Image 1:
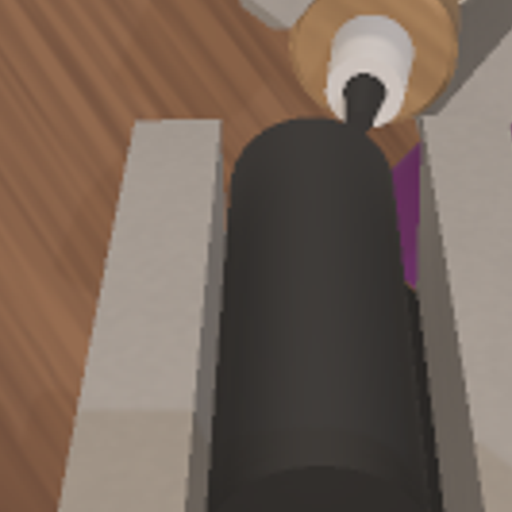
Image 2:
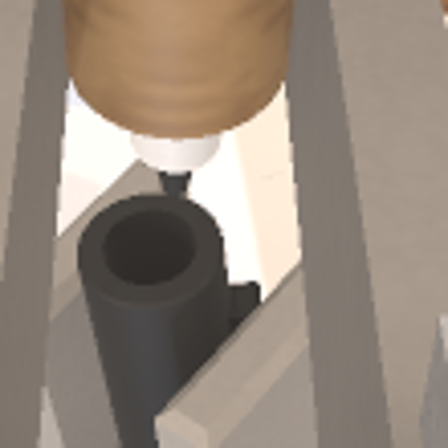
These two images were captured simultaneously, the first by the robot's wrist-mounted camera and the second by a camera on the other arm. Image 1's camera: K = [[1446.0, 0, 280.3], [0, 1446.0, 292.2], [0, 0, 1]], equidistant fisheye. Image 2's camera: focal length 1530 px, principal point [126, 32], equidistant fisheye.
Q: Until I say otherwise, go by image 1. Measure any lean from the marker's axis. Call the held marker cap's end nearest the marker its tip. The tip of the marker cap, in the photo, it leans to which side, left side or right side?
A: left
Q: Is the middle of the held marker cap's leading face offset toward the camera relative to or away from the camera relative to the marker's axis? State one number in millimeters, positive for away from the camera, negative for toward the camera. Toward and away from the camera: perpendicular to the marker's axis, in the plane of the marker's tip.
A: 0
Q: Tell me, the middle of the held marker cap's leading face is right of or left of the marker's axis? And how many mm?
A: 2 mm left
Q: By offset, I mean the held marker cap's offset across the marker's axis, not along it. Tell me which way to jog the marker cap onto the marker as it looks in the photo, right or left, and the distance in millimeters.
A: Right, 2 millimeters
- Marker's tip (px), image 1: [358, 123]
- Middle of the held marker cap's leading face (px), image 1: [311, 187]
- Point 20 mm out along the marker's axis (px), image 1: [329, 272]
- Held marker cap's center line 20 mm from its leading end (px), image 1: [315, 371]
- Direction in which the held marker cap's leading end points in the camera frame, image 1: [0.01, -0.56, 0.83]
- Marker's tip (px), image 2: [175, 183]
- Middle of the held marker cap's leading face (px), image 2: [149, 246]
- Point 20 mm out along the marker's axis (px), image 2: [172, 337]
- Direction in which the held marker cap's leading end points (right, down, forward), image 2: [-0.12, -0.72, -0.69]
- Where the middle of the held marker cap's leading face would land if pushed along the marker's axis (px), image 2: [149, 166]
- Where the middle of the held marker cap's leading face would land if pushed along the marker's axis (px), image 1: [327, 122]
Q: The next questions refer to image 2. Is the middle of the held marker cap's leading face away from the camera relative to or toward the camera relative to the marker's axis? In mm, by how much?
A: 1 mm away
